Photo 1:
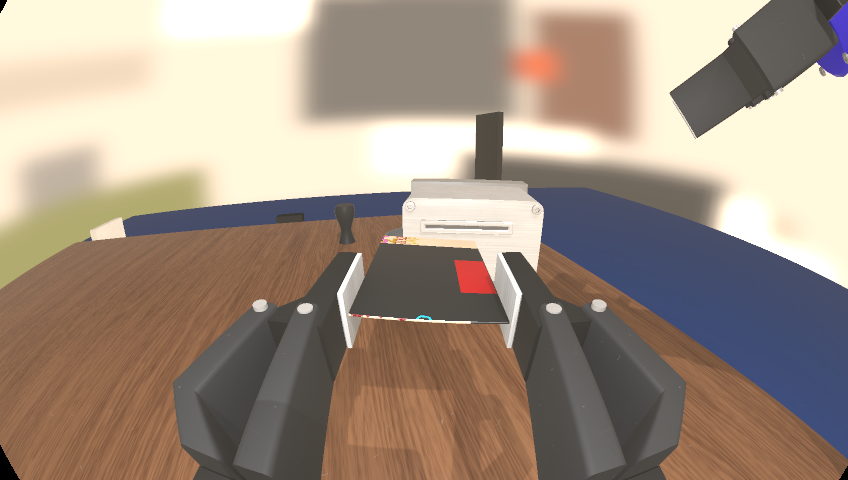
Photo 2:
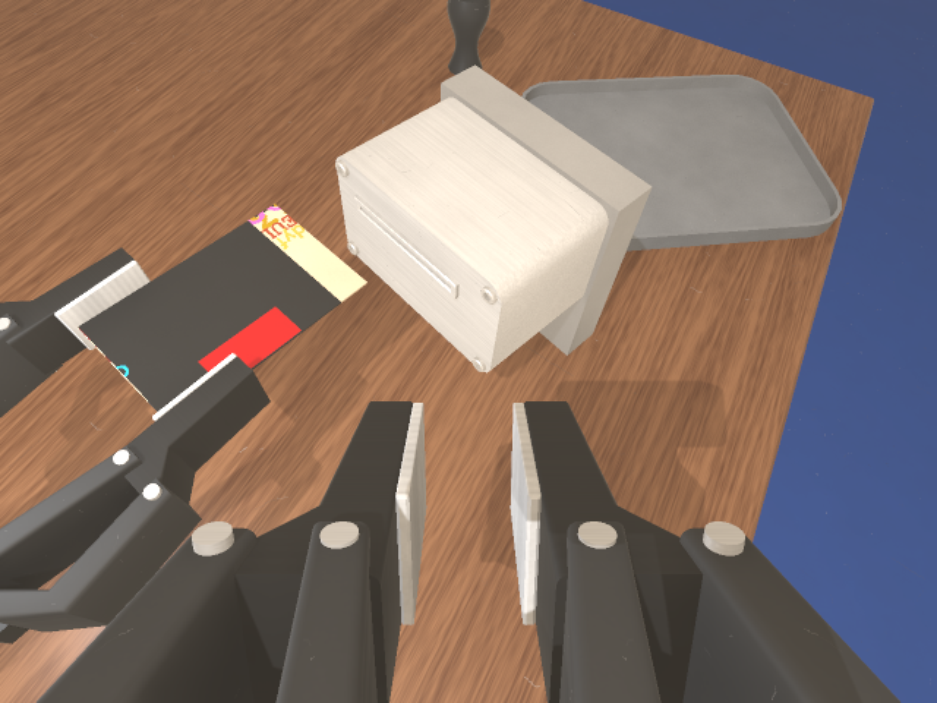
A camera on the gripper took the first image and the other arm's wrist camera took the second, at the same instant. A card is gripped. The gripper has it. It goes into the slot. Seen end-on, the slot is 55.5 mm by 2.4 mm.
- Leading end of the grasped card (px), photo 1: [429, 238]
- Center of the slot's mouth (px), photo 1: [467, 227]
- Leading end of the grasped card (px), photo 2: [320, 242]
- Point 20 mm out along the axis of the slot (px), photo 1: [468, 237]
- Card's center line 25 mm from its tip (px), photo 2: [269, 277]

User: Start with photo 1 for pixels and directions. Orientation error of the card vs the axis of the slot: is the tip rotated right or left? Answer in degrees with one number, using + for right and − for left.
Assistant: -4.7

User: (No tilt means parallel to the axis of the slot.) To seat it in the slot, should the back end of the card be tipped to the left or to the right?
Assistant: left
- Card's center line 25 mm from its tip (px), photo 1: [429, 254]

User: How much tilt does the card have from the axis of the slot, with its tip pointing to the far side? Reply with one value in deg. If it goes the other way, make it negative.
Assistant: 1.0
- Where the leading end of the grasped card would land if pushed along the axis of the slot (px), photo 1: [432, 227]

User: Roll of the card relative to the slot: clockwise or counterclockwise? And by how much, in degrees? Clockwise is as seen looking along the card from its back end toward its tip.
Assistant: 3.5 degrees clockwise

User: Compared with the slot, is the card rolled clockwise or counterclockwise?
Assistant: Clockwise
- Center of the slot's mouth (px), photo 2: [402, 246]

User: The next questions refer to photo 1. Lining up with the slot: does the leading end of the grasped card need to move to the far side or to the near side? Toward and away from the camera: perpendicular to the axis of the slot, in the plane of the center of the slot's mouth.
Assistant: Near side
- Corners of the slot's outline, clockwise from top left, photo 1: [425, 225], [508, 227], [508, 230], [425, 228]

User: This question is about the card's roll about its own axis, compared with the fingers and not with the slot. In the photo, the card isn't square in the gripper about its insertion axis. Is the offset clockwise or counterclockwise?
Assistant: Clockwise
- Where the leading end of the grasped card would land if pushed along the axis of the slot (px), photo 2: [365, 215]
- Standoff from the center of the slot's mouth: 23.0 mm
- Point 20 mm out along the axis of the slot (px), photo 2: [362, 272]
